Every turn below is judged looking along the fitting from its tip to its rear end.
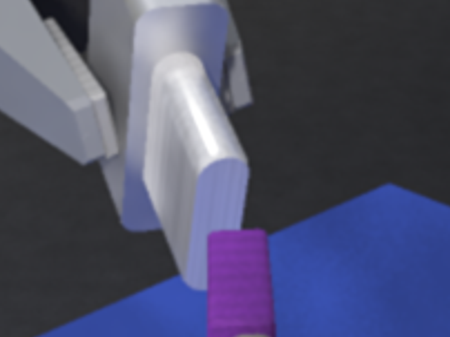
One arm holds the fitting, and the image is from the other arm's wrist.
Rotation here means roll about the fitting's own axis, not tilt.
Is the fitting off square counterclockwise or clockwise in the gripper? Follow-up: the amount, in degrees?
12° clockwise
